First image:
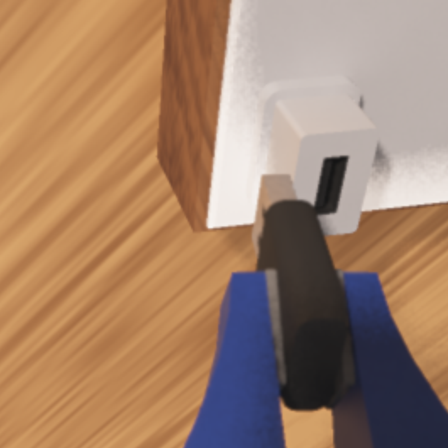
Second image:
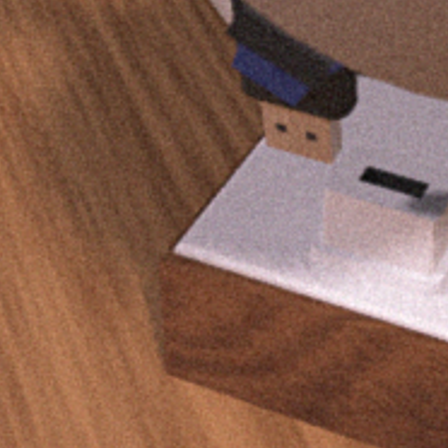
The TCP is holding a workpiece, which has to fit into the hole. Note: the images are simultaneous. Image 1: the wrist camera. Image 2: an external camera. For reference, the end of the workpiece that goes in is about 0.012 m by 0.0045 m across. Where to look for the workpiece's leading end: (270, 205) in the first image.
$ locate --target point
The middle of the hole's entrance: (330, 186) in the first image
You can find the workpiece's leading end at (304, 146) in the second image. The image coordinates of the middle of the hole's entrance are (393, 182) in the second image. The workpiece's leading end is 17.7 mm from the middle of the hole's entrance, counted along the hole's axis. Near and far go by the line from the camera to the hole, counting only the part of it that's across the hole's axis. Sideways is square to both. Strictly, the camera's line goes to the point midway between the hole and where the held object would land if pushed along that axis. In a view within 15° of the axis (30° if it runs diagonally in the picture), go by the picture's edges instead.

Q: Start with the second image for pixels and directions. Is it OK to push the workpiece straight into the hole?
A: Not yet. Swing the workpiece's back end 4° to the right and 10° away from the viewer, pivoting on its leading end. Move the workpiece 16 mm to the right and 14 mm away from the viewer. Then slide it straight in.

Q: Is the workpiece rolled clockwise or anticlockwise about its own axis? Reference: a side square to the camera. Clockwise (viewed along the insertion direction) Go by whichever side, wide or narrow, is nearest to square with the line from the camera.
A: Clockwise

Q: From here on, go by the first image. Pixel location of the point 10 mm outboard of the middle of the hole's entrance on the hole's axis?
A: (352, 216)

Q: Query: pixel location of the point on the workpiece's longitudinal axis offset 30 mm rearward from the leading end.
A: (304, 330)

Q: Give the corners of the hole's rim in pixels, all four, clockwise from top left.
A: (323, 157), (349, 154), (336, 213), (311, 216)

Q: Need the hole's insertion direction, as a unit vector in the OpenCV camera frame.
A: [-0.19, -0.66, 0.73]

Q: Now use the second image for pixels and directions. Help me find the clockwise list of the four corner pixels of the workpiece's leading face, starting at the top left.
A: (277, 128), (343, 147), (332, 166), (265, 146)

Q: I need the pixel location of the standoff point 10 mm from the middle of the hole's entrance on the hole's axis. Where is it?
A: (397, 137)

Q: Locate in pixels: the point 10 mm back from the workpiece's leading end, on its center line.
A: (300, 104)

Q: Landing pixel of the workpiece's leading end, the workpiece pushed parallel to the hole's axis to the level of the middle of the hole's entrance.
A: (302, 228)

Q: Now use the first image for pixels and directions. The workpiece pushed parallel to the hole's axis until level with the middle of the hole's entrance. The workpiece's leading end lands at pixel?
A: (235, 149)

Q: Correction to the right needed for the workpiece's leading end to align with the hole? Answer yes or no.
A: Yes
